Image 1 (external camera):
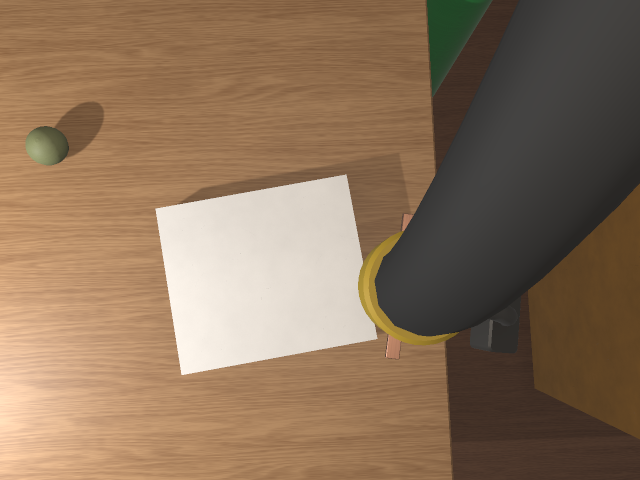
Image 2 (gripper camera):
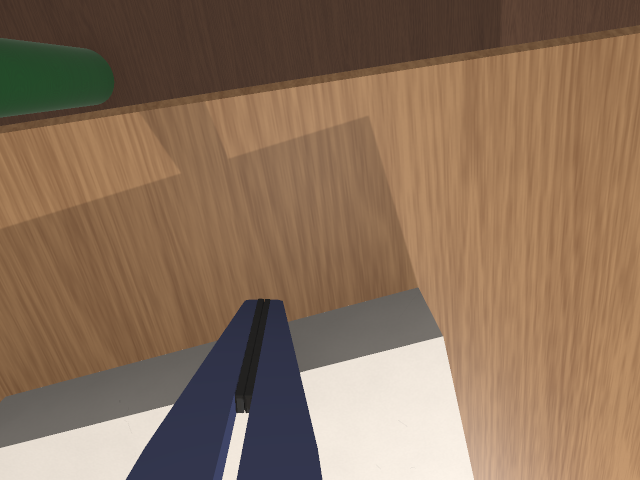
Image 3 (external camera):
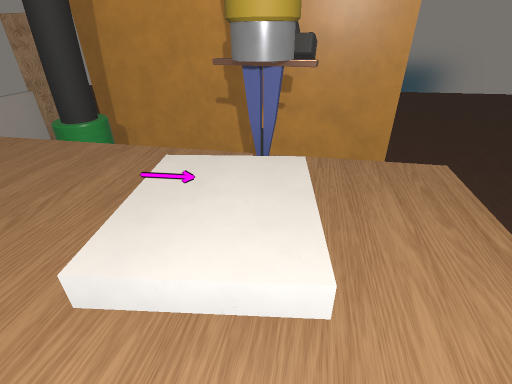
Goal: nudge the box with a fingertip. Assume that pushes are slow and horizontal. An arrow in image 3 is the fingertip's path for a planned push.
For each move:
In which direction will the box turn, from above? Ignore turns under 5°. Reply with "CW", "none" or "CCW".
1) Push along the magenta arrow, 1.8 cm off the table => CW
